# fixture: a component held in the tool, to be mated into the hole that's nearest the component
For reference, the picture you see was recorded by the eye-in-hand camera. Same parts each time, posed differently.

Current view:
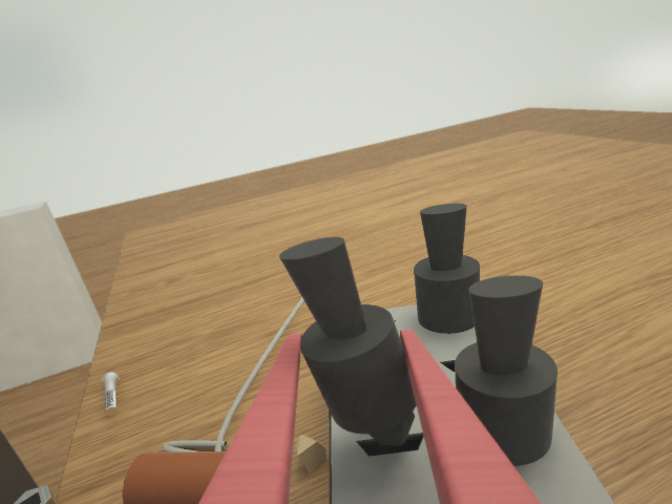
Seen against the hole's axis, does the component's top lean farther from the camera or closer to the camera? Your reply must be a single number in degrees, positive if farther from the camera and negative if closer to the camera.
1

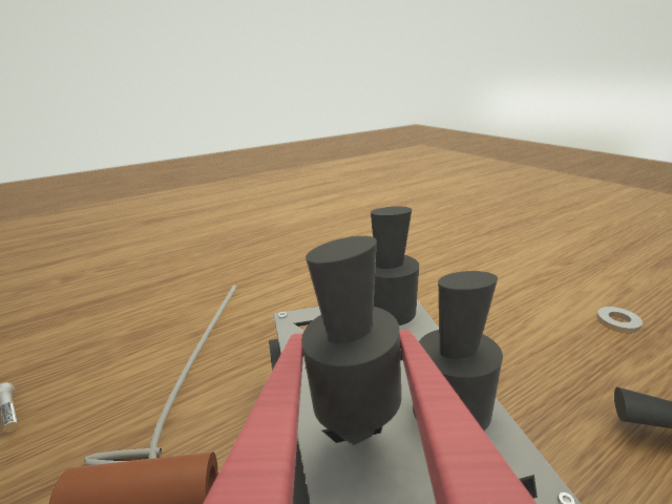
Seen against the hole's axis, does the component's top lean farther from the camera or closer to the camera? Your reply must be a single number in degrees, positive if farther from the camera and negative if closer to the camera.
-3

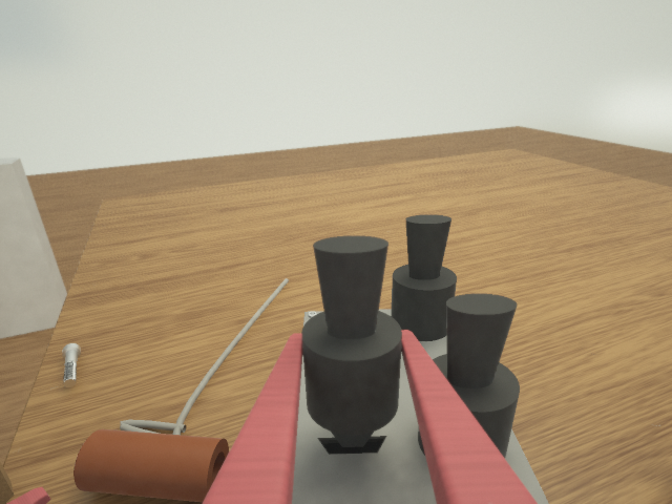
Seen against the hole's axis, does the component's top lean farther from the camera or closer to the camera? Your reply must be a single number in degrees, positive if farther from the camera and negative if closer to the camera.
0

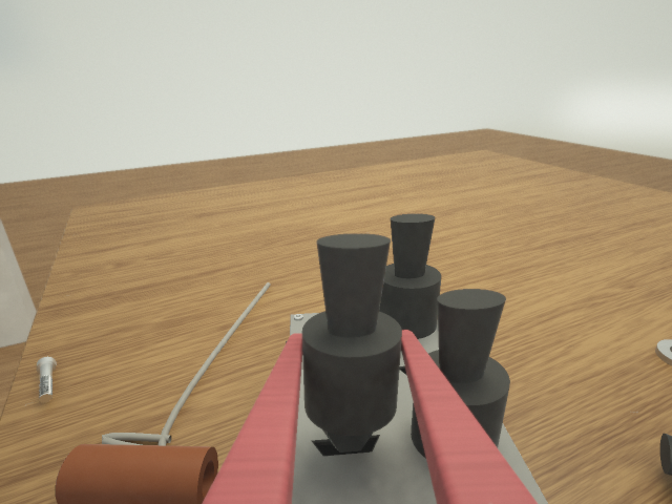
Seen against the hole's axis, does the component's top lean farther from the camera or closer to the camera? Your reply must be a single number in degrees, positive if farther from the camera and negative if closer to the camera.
3

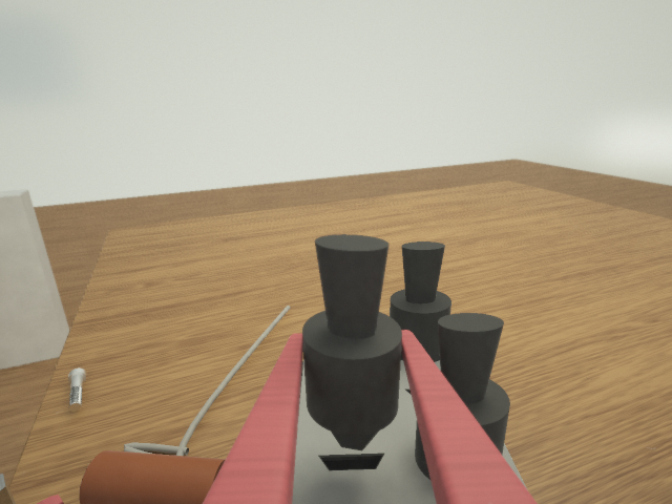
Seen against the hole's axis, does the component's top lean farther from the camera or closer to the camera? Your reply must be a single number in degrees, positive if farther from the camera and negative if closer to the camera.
-3

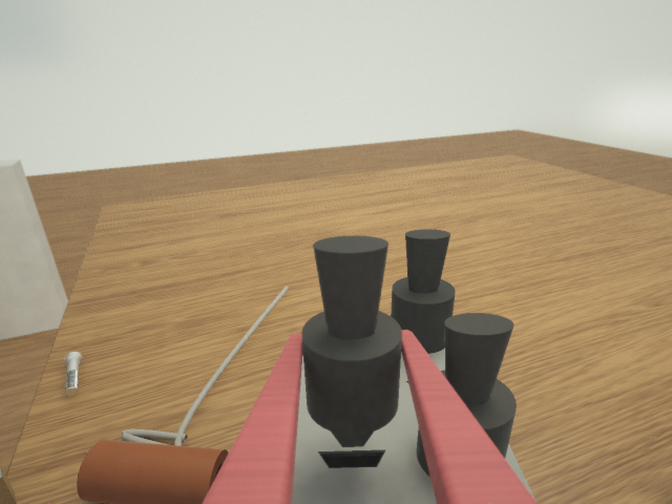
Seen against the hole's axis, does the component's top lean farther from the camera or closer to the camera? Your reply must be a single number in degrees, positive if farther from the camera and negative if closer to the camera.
0

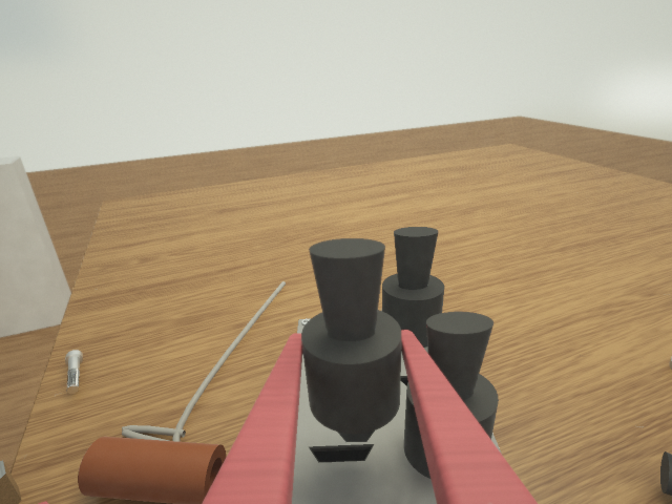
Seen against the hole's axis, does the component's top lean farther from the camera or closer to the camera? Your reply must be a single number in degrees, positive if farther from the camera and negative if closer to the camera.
-2

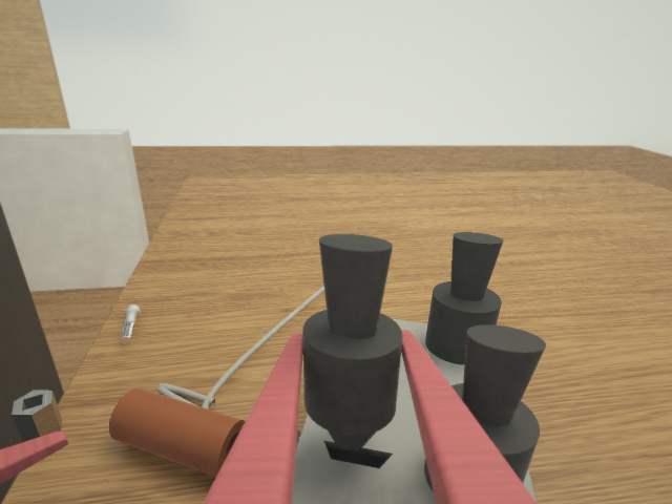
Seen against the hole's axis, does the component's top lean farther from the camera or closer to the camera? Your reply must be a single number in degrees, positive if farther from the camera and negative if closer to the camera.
2
